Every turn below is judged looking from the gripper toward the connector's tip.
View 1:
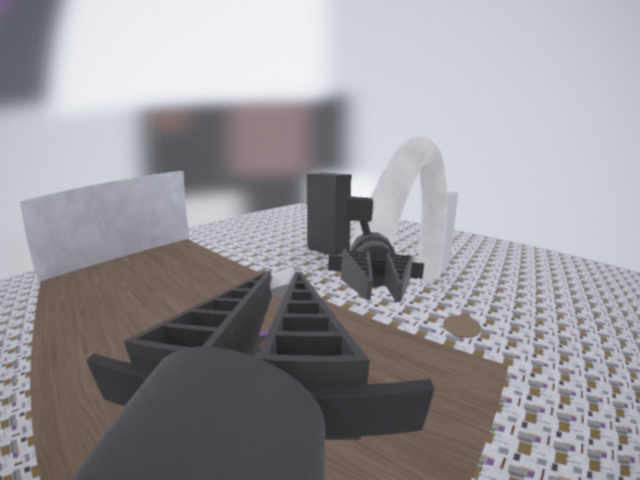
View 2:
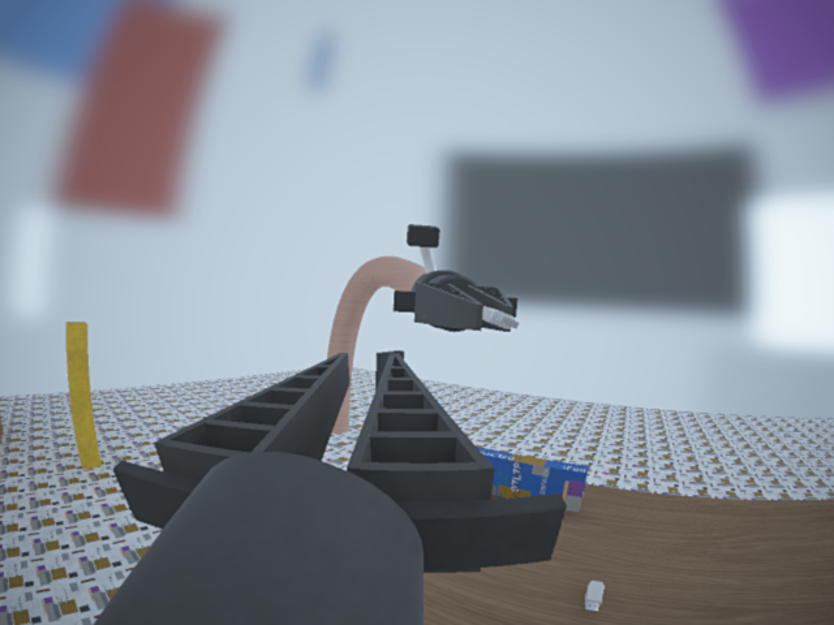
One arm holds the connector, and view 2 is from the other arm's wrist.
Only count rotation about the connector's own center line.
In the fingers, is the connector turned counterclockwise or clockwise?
counterclockwise

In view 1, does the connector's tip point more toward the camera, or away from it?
away
